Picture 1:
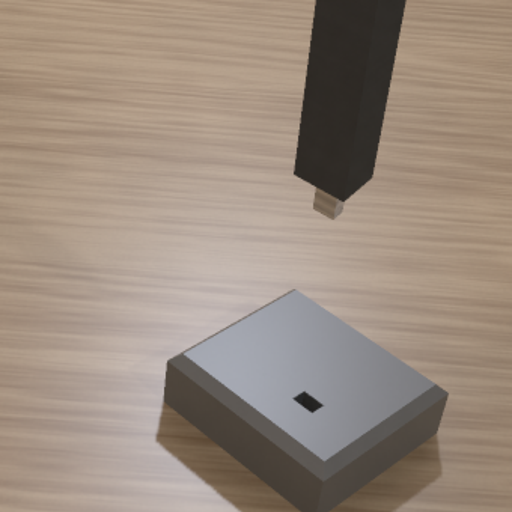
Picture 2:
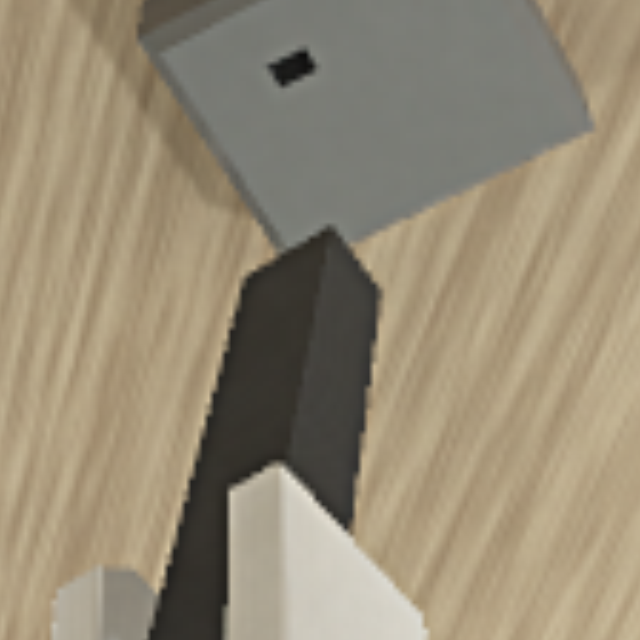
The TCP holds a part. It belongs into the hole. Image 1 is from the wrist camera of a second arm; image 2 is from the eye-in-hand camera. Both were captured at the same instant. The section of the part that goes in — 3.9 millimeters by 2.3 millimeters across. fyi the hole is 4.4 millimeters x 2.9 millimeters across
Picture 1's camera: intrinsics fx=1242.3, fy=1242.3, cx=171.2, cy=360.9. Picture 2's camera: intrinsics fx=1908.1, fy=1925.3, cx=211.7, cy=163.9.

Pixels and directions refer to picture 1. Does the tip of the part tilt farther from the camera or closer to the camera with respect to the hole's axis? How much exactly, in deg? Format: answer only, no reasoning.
farther, 8°
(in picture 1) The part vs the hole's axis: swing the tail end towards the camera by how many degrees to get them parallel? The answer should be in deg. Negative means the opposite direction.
-8
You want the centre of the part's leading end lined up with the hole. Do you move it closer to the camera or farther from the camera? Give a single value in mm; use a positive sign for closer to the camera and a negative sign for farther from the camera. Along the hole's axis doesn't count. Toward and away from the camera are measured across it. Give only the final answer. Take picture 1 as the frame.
1
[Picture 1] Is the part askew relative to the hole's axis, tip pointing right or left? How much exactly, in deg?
right, 1°
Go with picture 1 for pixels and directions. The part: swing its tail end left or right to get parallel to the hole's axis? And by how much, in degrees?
right, 1°
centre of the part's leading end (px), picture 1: (327, 211)
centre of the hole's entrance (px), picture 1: (308, 402)
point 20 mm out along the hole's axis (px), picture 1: (326, 312)
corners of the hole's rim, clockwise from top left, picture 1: (293, 398), (304, 391), (323, 405), (312, 412)
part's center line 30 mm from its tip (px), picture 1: (354, 43)
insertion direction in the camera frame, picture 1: [-0.07, 0.74, 0.66]
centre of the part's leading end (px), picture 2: (320, 245)
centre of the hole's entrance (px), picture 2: (292, 68)
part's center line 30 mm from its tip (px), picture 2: (282, 435)
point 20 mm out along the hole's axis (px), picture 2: (294, 162)
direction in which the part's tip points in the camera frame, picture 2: [0.14, -0.42, 0.90]
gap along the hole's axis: 39 mm
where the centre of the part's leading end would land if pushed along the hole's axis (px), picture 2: (312, 50)
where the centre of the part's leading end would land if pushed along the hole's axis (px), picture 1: (292, 395)
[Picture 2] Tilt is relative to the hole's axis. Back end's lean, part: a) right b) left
b
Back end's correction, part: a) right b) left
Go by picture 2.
a
